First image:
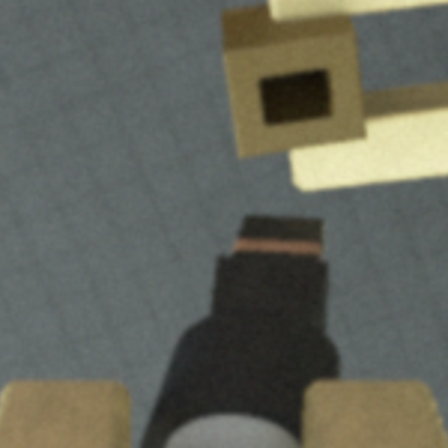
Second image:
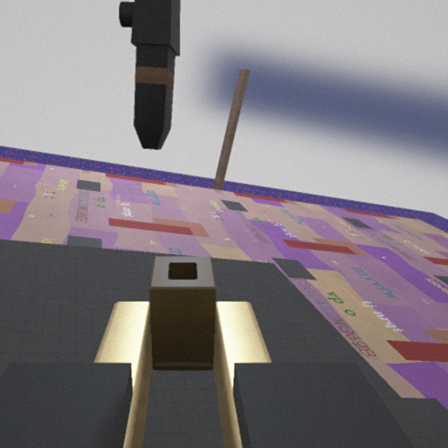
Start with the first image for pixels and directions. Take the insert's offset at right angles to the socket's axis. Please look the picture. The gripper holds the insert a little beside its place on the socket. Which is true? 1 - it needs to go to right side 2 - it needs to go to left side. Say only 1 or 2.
1

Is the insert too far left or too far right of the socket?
left

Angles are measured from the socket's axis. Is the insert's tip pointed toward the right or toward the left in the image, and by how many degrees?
Toward the right, 7°

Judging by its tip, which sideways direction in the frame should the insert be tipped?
Left

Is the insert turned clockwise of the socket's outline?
Yes.

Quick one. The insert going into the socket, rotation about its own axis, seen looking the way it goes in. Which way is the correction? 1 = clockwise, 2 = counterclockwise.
2

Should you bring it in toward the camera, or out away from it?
In toward the camera

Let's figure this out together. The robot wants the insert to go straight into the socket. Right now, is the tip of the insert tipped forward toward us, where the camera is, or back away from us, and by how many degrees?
Back away from us, 4 degrees.
